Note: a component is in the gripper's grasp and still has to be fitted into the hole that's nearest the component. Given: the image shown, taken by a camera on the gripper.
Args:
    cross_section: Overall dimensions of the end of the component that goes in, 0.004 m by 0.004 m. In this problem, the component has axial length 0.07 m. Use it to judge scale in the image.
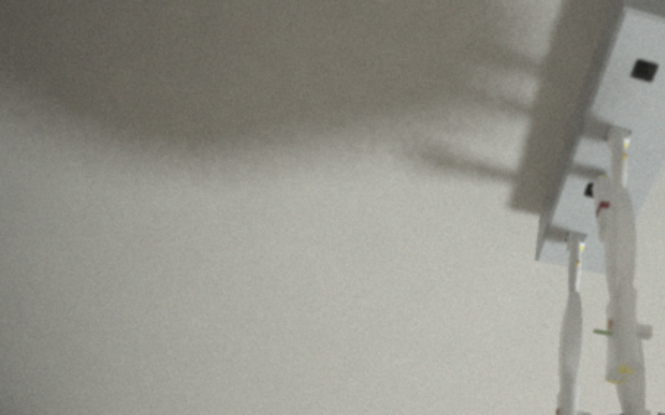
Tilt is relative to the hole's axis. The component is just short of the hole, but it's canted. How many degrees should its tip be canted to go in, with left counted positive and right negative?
-6°
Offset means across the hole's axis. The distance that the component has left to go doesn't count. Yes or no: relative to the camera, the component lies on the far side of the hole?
No
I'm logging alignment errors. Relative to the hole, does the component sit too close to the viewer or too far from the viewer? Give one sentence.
It sits too close to the viewer.
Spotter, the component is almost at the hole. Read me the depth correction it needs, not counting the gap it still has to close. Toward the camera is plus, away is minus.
-4.7 mm
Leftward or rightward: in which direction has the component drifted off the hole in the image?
Rightward
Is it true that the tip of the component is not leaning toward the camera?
No
